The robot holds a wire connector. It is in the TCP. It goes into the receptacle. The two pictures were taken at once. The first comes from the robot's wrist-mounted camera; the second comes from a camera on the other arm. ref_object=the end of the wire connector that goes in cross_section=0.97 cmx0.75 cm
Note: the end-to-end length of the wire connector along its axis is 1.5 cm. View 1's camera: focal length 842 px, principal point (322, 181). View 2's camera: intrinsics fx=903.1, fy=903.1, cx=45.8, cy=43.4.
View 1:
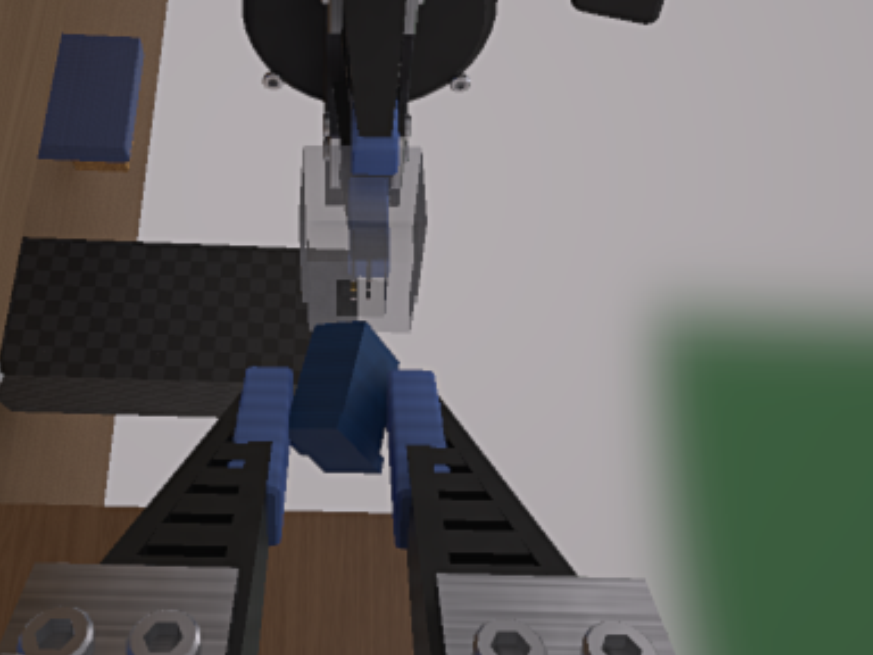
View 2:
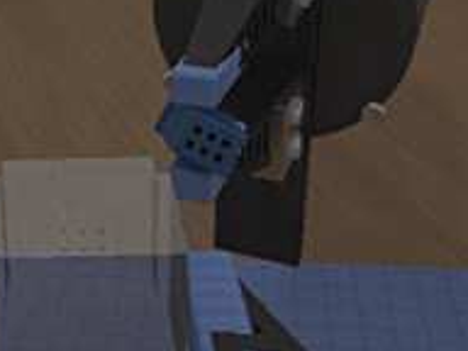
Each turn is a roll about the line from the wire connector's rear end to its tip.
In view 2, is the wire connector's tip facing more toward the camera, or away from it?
toward

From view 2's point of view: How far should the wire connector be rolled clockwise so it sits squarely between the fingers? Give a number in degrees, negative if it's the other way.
-29

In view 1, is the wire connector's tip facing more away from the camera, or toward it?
away

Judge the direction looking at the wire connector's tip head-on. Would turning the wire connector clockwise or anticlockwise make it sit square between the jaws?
anticlockwise

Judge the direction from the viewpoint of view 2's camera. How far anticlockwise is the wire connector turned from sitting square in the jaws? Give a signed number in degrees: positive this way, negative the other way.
-29
